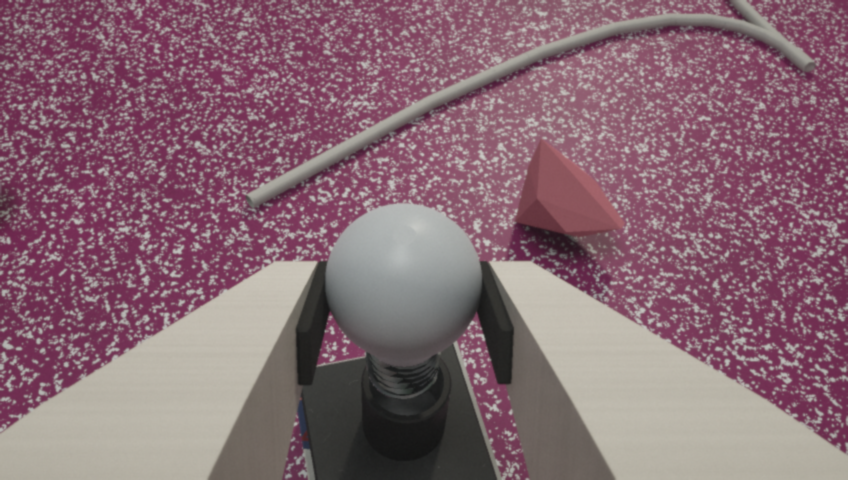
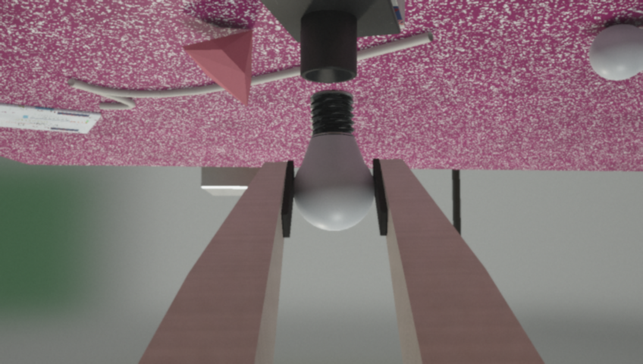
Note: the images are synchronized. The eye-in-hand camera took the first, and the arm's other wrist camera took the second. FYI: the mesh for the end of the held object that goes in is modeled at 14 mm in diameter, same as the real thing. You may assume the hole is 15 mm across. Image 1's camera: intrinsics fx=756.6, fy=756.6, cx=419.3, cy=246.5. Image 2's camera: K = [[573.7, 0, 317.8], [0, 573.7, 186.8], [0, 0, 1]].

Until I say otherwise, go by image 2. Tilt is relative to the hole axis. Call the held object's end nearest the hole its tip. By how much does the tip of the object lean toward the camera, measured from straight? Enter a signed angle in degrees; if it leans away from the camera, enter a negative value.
-3°
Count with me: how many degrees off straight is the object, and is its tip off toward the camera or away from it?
3 degrees, away from the camera.
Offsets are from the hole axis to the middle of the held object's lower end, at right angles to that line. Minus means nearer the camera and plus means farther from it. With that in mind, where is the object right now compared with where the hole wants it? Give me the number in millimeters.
-0.9 mm
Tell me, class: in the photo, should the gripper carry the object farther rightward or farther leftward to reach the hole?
It should carry it farther leftward.
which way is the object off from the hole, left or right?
right
